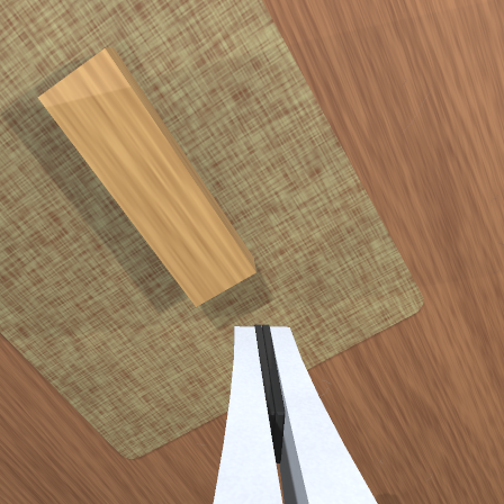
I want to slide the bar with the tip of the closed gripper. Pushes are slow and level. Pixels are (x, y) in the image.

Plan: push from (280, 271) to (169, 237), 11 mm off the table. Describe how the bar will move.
It slides, and turns clockwise by about 30° (seen from above).
